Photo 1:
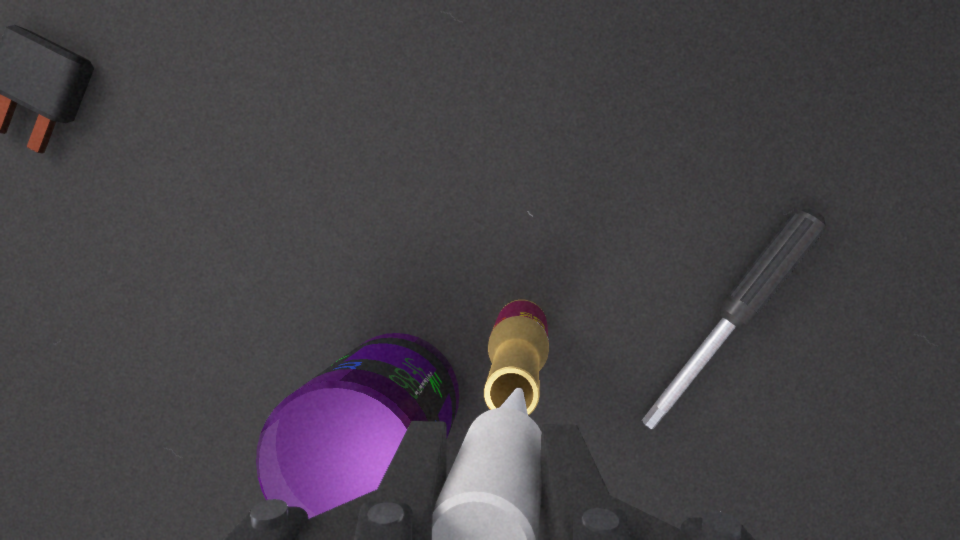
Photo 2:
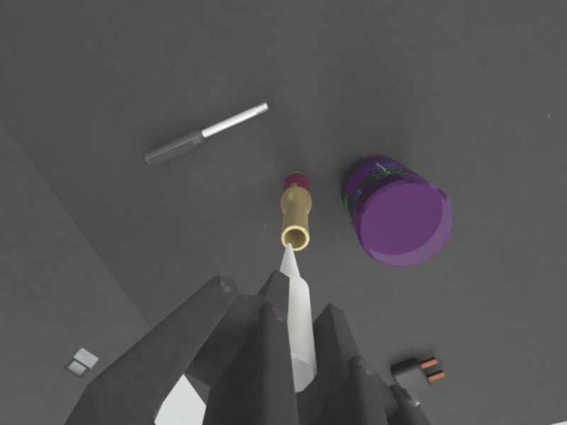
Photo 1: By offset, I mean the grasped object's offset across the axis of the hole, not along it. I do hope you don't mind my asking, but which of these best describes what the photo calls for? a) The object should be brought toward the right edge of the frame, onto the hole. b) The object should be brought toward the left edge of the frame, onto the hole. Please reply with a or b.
b
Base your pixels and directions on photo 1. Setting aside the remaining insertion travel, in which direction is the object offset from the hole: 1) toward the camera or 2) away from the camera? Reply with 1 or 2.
1
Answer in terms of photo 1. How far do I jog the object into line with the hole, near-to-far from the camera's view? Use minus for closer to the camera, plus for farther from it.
+2.6 mm
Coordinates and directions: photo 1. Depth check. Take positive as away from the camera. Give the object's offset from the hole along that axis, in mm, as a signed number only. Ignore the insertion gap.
-2.6
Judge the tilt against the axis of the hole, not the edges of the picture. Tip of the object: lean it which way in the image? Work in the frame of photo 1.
Left
